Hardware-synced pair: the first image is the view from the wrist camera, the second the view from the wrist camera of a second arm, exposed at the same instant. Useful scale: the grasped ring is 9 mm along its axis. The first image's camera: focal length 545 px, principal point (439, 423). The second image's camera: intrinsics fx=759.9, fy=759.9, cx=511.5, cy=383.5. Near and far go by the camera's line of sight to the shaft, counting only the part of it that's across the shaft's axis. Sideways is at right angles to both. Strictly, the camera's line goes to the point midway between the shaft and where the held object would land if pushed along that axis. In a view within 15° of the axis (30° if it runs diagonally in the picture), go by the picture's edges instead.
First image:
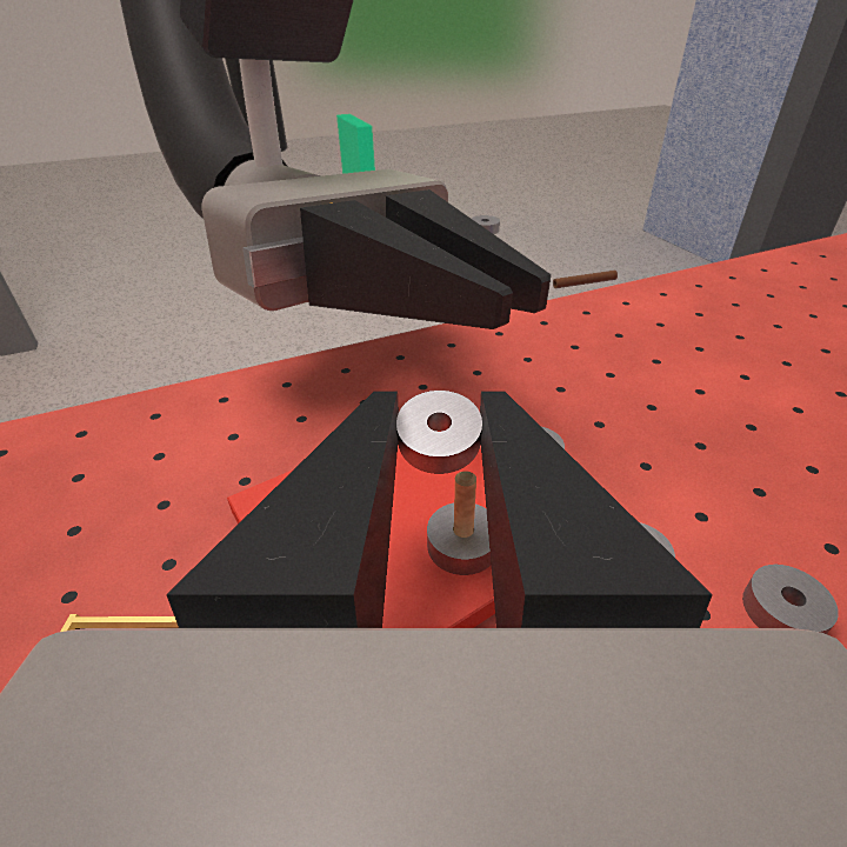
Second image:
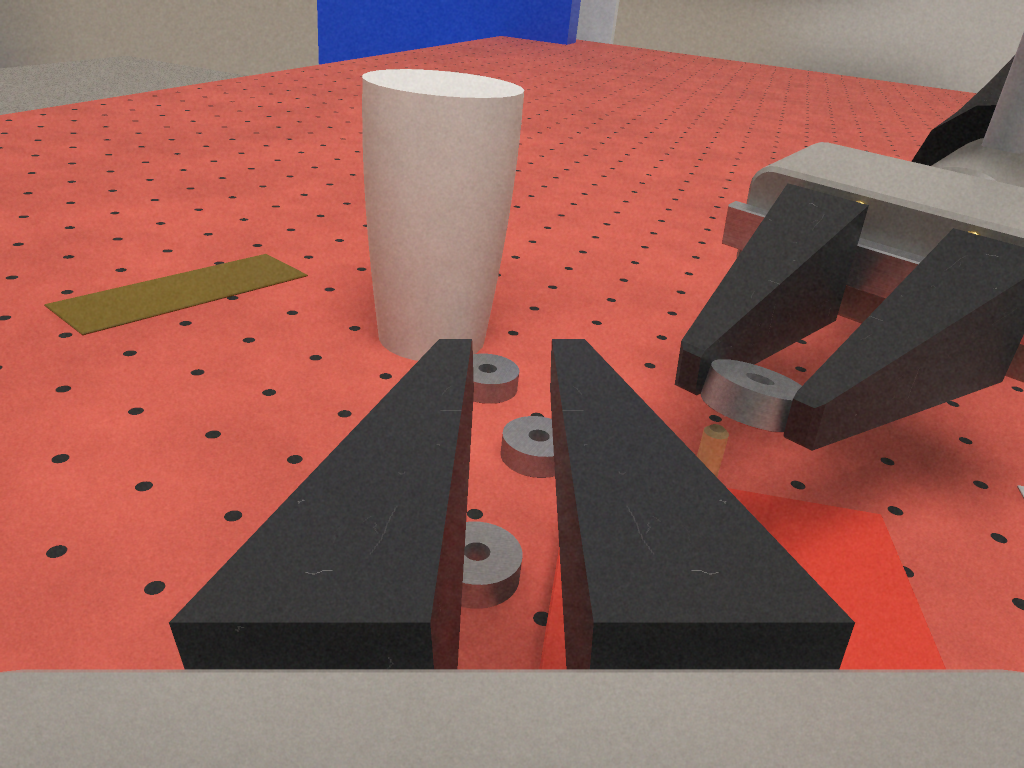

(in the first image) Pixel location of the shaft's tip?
(465, 475)
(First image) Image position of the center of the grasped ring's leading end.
(439, 440)
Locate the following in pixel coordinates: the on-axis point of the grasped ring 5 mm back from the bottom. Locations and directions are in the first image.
(439, 430)
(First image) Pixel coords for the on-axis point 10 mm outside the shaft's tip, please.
(466, 451)
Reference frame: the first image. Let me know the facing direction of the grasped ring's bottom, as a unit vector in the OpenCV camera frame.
[0.00, 0.64, 0.77]
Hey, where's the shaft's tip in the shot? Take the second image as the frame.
(717, 428)
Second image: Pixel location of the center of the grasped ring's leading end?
(748, 410)
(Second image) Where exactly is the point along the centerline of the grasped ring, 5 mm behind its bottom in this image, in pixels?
(754, 392)
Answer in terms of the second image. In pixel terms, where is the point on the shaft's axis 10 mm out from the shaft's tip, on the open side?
(725, 396)
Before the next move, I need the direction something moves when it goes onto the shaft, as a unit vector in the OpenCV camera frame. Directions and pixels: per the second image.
[-0.09, 0.87, 0.49]
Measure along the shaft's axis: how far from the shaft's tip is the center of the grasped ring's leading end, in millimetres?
11 mm
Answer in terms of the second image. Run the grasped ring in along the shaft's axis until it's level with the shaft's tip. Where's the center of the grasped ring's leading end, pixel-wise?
(737, 446)
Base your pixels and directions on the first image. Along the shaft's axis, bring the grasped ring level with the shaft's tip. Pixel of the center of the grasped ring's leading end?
(439, 467)
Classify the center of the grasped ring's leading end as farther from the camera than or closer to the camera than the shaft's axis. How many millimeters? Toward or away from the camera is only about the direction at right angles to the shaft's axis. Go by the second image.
closer, 7 mm
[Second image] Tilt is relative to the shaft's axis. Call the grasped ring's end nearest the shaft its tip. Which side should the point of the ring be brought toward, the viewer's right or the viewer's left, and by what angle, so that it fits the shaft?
The viewer's right, 5°
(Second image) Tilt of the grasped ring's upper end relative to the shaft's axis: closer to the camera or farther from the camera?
farther
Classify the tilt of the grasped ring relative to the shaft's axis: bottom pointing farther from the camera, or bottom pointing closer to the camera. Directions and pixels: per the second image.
closer
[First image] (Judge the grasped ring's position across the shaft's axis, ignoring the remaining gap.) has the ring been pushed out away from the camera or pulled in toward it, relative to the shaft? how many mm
pushed out away from the camera, 3 mm
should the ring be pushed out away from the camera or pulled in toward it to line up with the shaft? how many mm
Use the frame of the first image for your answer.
pulled in toward the camera, 3 mm
